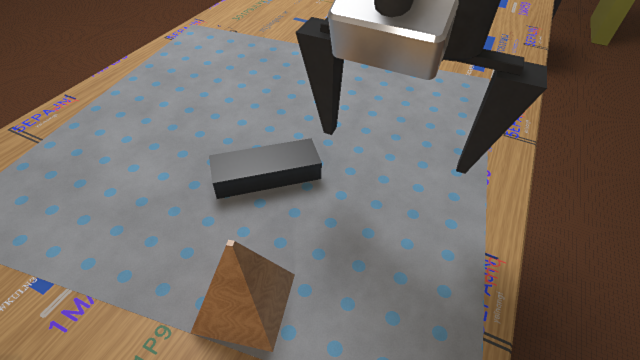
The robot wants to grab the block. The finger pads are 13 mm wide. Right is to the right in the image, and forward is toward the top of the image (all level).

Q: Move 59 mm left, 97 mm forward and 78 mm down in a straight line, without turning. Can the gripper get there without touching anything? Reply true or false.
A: false
